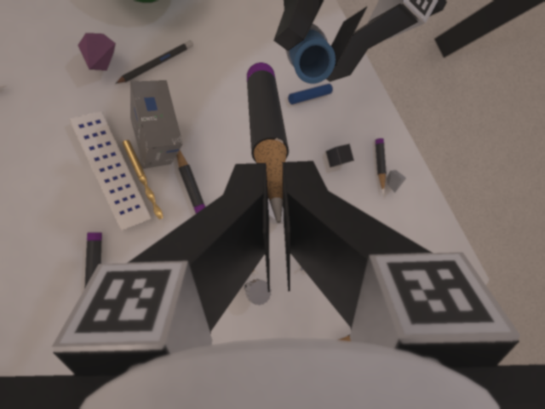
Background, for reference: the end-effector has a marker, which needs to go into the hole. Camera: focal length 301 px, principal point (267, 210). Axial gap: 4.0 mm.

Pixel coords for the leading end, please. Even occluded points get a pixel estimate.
(260, 75)
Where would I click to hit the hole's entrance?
(314, 62)
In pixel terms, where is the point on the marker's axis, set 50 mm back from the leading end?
(268, 140)
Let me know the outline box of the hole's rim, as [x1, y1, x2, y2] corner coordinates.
[299, 45, 329, 78]
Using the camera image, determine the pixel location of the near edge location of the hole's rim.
(310, 46)
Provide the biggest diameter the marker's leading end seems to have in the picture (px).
24 px
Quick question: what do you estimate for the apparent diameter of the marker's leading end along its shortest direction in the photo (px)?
24 px
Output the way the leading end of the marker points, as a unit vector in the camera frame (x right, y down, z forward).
[-0.08, -0.77, 0.63]
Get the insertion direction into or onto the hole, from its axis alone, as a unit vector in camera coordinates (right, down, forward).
[-0.03, -0.64, 0.77]
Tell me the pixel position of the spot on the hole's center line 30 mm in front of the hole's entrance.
(325, 81)
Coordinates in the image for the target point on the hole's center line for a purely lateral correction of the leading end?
(315, 64)
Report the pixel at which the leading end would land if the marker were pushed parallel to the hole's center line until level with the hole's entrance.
(260, 73)
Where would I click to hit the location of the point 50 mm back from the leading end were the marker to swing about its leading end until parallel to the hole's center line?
(262, 117)
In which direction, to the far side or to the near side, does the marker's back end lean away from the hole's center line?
far side
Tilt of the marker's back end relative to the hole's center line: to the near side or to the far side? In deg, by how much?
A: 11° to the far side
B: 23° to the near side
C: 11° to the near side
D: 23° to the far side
A
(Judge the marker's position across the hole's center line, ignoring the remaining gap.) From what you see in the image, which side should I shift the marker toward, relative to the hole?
The right
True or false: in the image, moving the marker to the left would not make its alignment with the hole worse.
False
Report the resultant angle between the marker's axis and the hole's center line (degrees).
11°
